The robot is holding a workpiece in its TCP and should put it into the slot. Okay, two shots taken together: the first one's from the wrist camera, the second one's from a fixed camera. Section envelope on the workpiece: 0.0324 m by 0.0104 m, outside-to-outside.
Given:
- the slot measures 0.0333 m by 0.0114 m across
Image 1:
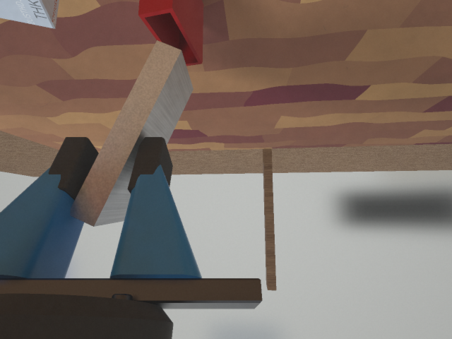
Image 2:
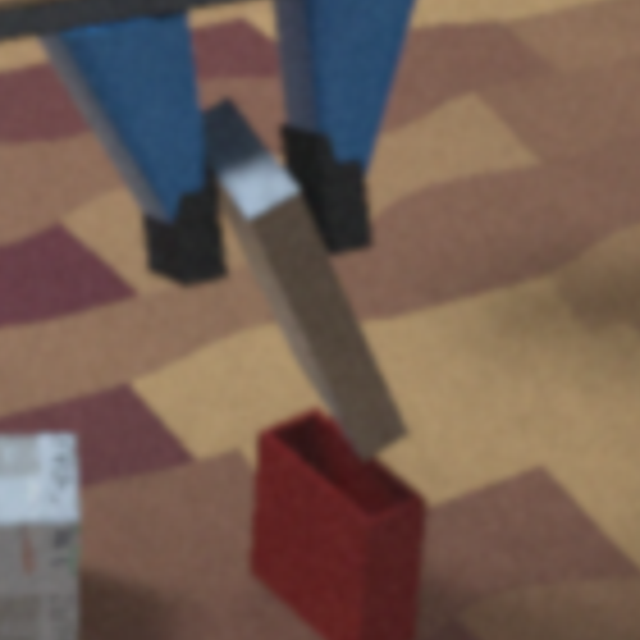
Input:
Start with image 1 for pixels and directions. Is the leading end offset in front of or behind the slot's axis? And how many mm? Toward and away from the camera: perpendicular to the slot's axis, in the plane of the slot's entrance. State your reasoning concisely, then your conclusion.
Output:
Image 1: leading end at [177, 68], slot at [174, 42]
Image 2: leading end at [353, 399], slot at [341, 464]
Let g be the gap along the axis, d the offset away from image 1's camera, and s the offset to the right in image 1
s ≈ 1.9 mm
In image 1 it looks 9.9 mm out along the axis: 0.8 g + 0.6 d - 0.01 s = 9.9
In image 2 it looks 13.0 mm out along the axis: 0.79 g - 0.6 d + 0.15 s = 13.0
Solving: g = 14.2 mm, d = -2.4 mm
=> in front, 2.4 mm
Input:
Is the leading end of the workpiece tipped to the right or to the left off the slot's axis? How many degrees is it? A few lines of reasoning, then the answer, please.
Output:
Leading end at [177, 68]
50 mm back along its center line: [128, 168]
If it were straight, that would be at [173, 177]
The difference has a component of 47.3 px to the left
At about 2.48 px/mm, that's 47.3 / 2.48 = 19.1 mm
Its tail end leans asin(19.1 / 50) = 22° that way, so its leading end points to the right
=> right, 22 degrees
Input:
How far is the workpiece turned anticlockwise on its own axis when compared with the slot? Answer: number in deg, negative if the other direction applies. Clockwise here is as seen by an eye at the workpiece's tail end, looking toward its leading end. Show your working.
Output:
Across its leading end, its midline runs from [167, 63] to [188, 72]
Matched to the slot, that would run from [168, 65] to [187, 70]
So it's rolled about 13° clockwise
=> -13
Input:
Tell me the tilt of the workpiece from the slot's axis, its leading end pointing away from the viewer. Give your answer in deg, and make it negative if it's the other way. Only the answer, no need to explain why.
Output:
-8
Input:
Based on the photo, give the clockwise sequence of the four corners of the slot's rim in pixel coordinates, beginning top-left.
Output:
[144, 17], [170, 12], [198, 62], [178, 65]
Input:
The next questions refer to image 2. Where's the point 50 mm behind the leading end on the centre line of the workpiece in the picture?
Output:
[275, 235]
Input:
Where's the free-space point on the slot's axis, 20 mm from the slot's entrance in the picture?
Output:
[348, 384]
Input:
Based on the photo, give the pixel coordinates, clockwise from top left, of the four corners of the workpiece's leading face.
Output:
[297, 364], [342, 338], [410, 434], [364, 462]
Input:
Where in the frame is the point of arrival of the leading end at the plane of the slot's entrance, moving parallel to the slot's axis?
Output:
[348, 456]
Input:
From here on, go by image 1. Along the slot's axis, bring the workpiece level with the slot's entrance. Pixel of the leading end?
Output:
[179, 39]
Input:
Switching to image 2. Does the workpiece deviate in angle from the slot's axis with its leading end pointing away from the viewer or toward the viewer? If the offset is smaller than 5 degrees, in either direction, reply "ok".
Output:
away
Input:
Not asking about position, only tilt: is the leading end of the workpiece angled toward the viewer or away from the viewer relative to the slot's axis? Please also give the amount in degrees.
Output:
away, 13 degrees
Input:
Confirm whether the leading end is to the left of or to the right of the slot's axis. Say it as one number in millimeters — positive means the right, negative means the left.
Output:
1.2
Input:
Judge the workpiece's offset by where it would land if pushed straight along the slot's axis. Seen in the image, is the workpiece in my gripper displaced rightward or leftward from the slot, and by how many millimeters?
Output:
Rightward, 1.2 mm
